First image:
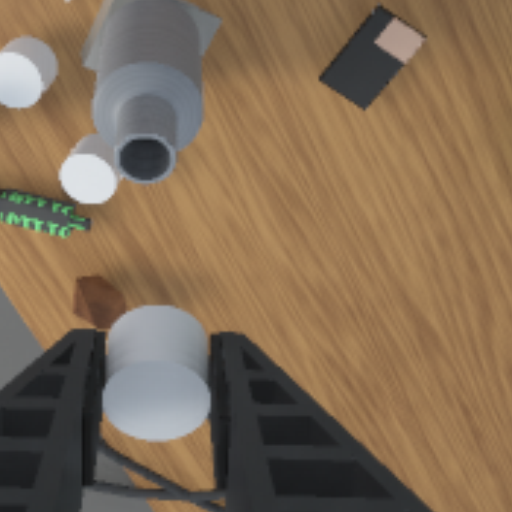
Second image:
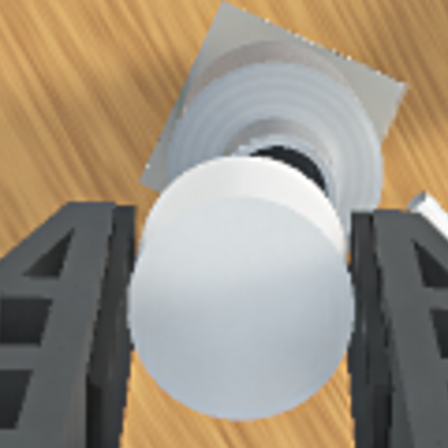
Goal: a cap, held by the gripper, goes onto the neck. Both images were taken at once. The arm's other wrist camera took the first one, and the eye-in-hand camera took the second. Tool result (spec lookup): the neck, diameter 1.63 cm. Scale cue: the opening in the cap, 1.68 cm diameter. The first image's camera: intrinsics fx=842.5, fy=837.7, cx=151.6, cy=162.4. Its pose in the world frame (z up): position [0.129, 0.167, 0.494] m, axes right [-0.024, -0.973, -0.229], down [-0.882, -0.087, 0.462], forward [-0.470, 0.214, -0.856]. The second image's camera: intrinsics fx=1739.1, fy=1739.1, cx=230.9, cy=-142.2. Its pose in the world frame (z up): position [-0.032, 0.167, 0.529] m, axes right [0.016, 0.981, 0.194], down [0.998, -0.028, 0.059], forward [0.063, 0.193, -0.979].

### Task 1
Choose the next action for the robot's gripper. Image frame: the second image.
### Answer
Tilt the cap's tail end 5.3° up in the image, pivoting on its leading end. Shift the cap 4.3 mm right and 3.8 mm down in the image. Then slide it straight on.
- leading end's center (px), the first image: (157, 343)
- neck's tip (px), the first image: (145, 159)
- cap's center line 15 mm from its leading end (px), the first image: (156, 397)
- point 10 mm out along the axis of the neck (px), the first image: (143, 181)
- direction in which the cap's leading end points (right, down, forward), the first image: [0.02, -0.48, 0.88]
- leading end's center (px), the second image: (242, 256)
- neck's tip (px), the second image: (277, 196)
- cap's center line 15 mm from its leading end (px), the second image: (240, 304)
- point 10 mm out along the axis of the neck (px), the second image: (278, 209)
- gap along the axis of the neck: 61.2 mm
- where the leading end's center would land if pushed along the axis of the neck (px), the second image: (244, 167)
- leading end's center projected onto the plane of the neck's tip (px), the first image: (161, 171)
